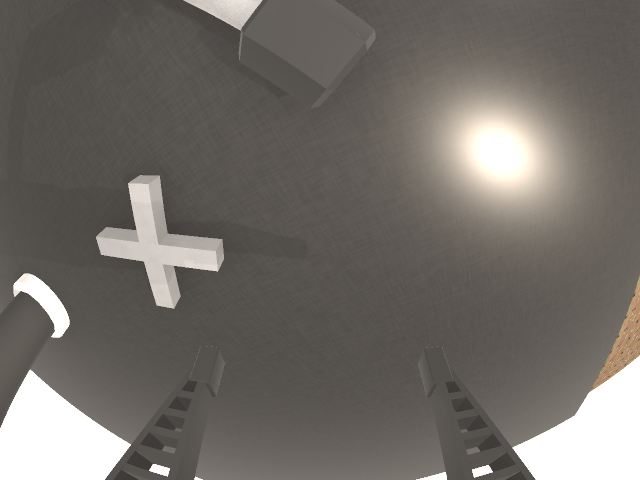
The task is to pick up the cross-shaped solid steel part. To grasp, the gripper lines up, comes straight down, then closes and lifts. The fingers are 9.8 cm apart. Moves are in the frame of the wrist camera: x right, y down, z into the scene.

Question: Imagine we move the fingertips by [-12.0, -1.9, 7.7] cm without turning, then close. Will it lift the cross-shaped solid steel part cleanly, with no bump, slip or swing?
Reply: Yes.
